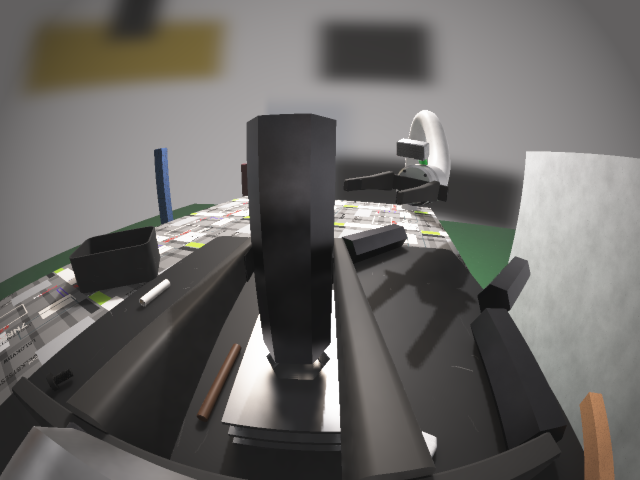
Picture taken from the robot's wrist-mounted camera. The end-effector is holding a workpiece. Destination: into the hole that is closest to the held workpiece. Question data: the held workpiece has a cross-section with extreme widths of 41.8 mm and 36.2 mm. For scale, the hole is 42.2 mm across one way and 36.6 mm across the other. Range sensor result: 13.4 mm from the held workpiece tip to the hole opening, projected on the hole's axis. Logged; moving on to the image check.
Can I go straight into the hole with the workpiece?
Yes. It's lined up and straight, so guide it straight in.

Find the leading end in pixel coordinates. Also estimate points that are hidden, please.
(296, 343)

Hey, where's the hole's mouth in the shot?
(297, 358)

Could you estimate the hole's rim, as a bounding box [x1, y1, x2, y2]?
[267, 339, 328, 379]

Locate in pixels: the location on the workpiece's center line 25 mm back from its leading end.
(294, 310)

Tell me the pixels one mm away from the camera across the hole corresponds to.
1.1

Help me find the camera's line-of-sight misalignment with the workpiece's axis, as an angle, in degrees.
48°

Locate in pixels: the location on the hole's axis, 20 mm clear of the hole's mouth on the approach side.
(296, 335)

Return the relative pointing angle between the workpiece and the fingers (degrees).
90°

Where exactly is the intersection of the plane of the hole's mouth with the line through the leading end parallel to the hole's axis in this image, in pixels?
(297, 358)
